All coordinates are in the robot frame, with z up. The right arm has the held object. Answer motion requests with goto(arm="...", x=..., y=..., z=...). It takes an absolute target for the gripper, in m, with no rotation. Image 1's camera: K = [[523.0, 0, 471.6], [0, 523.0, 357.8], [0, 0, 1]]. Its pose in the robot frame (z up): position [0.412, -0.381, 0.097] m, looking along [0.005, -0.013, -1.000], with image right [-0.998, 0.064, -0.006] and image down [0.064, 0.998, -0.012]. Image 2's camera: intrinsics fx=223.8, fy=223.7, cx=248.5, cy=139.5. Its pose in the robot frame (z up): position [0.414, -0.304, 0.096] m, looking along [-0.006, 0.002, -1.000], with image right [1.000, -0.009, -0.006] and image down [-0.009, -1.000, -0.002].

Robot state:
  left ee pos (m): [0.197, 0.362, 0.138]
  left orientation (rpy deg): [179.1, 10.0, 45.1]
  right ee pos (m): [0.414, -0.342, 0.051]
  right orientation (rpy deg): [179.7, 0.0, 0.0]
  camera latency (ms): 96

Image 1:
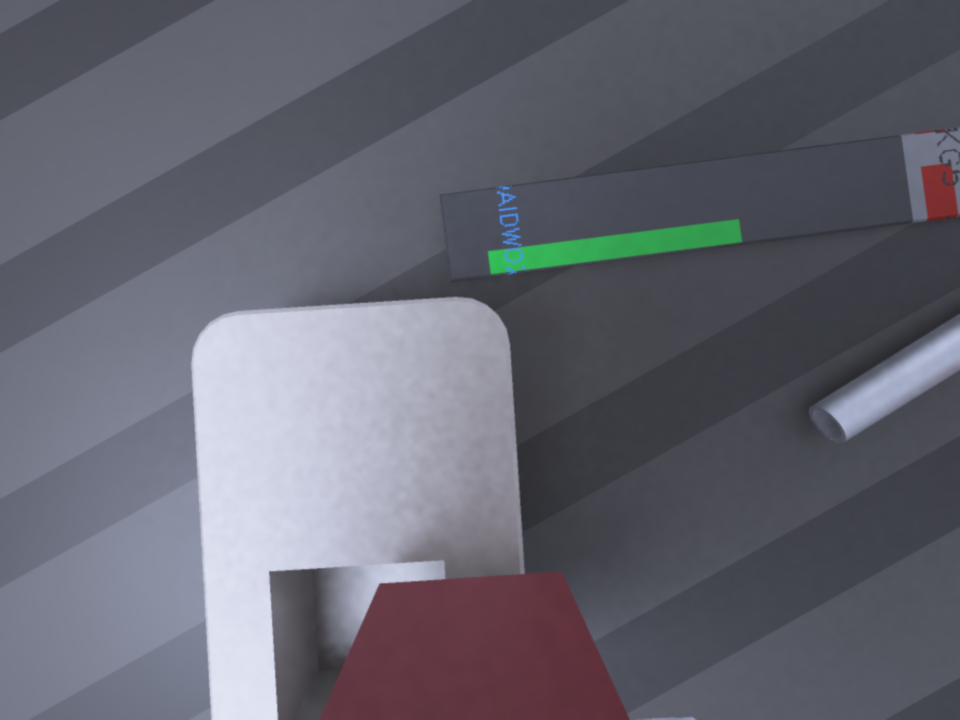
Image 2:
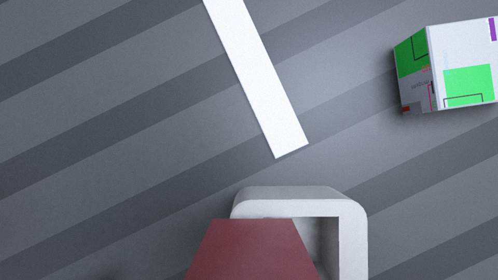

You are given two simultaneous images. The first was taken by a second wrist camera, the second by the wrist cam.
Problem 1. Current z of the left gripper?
0.138
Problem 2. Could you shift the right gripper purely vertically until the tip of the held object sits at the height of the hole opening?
goto(arm="right", x=0.414, y=-0.342, z=0.048)
